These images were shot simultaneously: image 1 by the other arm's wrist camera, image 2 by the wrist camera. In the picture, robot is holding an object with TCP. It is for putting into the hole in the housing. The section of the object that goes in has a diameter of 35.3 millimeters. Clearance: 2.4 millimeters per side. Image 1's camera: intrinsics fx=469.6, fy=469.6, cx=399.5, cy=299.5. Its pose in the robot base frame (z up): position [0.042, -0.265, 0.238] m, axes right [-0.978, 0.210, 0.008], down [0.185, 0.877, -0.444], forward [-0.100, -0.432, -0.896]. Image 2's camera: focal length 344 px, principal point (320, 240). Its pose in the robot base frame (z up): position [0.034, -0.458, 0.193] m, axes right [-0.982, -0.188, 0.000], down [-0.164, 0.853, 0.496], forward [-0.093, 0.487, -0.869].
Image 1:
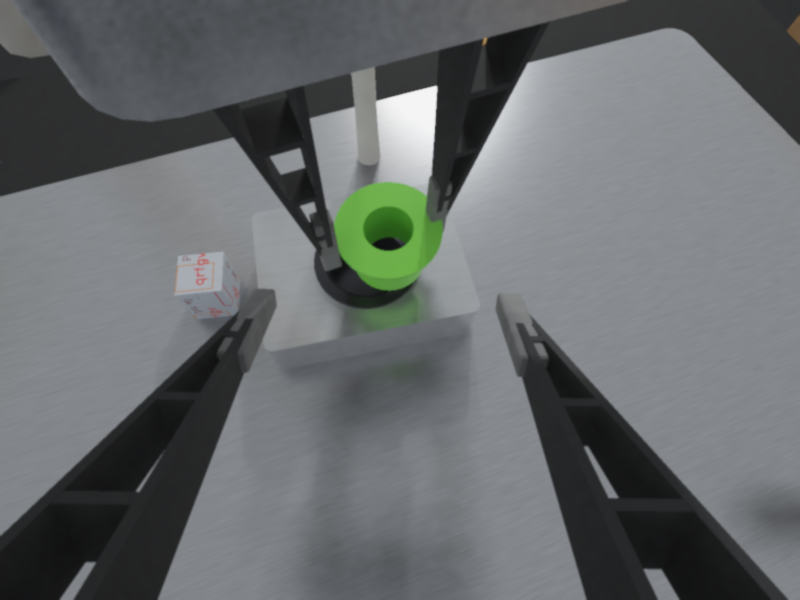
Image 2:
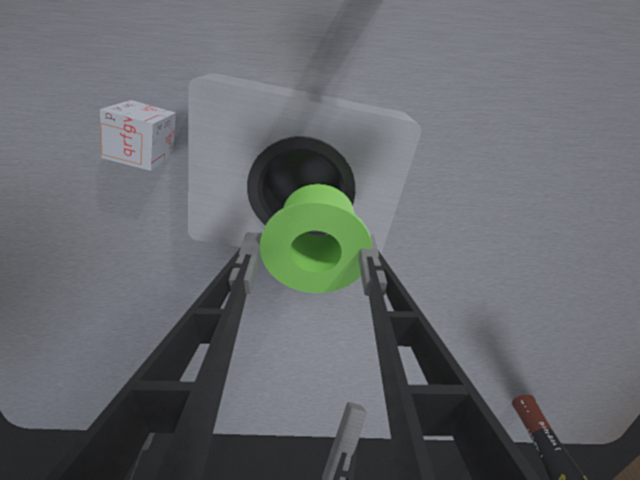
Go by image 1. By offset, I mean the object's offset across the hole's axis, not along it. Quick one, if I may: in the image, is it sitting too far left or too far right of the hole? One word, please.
right

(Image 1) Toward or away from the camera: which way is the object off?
Toward the camera

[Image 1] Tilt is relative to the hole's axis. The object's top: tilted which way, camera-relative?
Toward the camera.

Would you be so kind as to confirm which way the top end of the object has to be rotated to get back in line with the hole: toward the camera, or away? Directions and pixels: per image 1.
Away
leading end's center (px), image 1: (389, 257)
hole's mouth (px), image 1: (367, 259)
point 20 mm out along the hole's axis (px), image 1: (364, 237)
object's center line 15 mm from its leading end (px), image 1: (388, 242)
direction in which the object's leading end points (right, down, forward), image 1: [-0.01, 0.35, 0.94]
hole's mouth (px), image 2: (301, 192)
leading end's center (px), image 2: (318, 217)
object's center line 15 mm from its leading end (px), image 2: (317, 234)
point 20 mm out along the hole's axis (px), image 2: (299, 208)
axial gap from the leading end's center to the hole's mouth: 10.2 mm
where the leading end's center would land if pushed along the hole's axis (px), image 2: (318, 208)
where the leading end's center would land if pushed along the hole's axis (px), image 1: (389, 267)
